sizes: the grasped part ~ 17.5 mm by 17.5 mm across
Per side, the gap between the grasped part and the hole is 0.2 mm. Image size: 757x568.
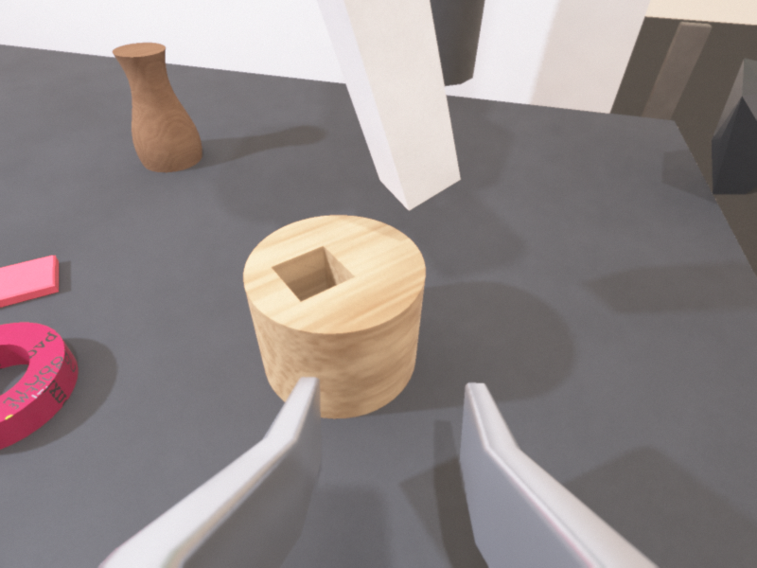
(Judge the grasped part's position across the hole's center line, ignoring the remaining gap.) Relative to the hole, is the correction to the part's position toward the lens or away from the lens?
Toward the lens
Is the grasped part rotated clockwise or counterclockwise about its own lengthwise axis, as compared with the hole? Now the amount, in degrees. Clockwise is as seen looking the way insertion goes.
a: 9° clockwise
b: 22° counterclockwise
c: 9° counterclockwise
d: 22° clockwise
a
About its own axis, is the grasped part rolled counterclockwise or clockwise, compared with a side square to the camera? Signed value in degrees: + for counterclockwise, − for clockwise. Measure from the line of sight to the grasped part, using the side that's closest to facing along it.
22
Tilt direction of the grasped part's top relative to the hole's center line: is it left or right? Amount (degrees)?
17° left
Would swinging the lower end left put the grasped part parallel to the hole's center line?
yes
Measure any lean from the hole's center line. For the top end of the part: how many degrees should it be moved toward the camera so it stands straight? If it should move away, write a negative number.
-11°
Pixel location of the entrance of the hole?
(312, 271)
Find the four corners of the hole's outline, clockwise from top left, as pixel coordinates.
(270, 267), (323, 245), (355, 276), (300, 302)
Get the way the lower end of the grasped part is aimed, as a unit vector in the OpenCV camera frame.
[0.27, 0.57, 0.77]
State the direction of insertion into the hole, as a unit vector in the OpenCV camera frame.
[-0.02, 0.74, 0.67]
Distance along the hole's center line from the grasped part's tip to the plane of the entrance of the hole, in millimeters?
18.2 mm
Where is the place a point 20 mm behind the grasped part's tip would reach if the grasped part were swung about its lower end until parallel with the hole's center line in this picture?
(425, 116)
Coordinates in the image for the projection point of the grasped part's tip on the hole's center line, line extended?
(307, 219)
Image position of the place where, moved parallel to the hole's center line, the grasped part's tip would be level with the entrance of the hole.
(415, 232)
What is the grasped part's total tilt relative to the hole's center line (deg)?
20
